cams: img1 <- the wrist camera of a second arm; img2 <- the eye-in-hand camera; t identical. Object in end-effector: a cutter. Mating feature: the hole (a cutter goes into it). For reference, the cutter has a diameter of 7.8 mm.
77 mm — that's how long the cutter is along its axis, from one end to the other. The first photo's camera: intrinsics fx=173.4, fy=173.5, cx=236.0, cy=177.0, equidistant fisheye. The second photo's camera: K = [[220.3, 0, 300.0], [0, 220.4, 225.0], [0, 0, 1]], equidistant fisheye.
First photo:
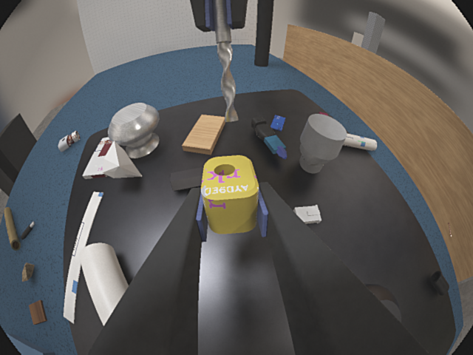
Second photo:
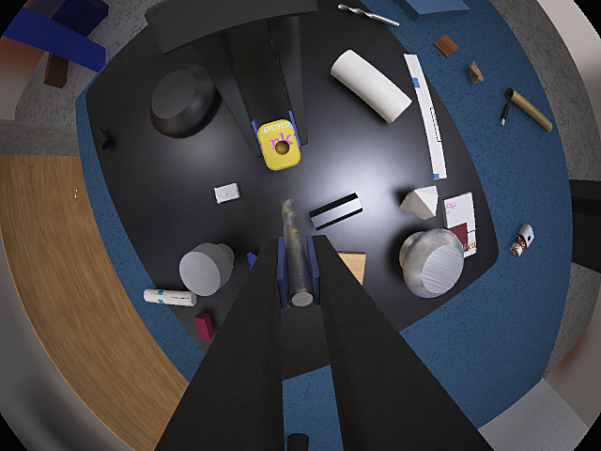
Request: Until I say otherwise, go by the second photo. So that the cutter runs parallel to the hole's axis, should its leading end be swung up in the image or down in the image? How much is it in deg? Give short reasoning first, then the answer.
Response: Leading end at (287, 201)
50 mm back along its center line: (294, 248)
If it were straight, that would be at (287, 244)
The difference has a component of 4.9 px down in the image
At about 2.19 px/mm, that's 4.9 / 2.19 = 2.2 mm
Its back end leans asin(2.2 / 50) = 3° that way, so its leading end points up in the image
So: Down, 3 degrees

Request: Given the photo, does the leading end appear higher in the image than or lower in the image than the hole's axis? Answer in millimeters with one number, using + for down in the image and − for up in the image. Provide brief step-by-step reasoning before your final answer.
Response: Leading end at (287, 201), hole at (282, 147)
Gap along the axis ≈ 11.9 mm
Pushed straight in, it lands at (287, 195)
Its miss has a component of 48.0 px down in the image
Scale that way ≈ 1.56 px/mm
Offset = 48.0 / 1.56 = 30.8 mm
So: 30.8

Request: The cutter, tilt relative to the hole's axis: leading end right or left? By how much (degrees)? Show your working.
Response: Leading end at (287, 201)
50 mm back along its center line: (294, 248)
If it were straight, that would be at (287, 244)
The difference has a component of 6.5 px right
At about 2.56 px/mm, that's 6.5 / 2.56 = 2.5 mm
Its back end leans asin(2.5 / 50) = 3° that way, so its leading end points left
So: Left, 3 degrees
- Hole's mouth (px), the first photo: (224, 169)
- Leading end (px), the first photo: (231, 120)
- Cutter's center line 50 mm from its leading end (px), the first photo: (222, 30)
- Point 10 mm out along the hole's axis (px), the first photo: (222, 148)
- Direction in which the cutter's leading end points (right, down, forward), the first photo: [0.08, 0.84, 0.54]
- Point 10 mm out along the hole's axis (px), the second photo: (282, 149)
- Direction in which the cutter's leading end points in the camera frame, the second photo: [-0.11, -0.47, 0.88]
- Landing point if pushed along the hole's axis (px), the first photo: (232, 140)

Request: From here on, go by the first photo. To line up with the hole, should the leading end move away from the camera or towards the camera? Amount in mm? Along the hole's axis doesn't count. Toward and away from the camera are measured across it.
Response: Towards, 30.5 mm

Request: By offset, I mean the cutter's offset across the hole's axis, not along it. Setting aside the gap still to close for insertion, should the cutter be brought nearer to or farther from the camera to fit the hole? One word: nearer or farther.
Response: nearer
